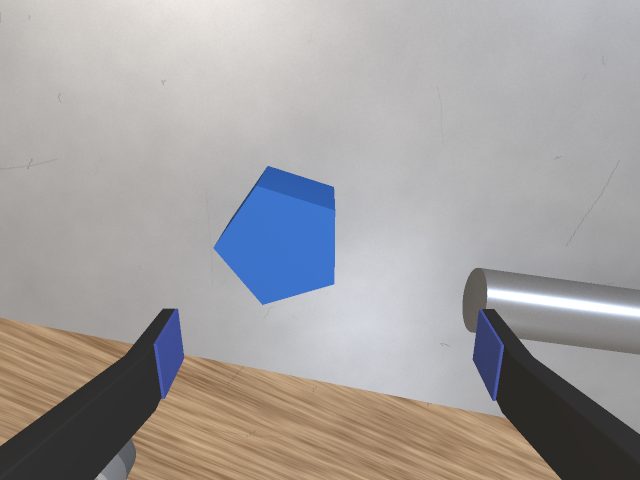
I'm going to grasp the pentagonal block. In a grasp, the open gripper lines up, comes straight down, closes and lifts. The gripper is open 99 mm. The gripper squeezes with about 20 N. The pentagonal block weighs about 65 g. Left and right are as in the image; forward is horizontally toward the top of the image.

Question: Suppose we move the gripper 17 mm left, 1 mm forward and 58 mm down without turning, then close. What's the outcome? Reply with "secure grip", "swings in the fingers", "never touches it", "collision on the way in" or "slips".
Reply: secure grip

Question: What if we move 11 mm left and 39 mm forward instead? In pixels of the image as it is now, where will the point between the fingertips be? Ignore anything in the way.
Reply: (293, 225)
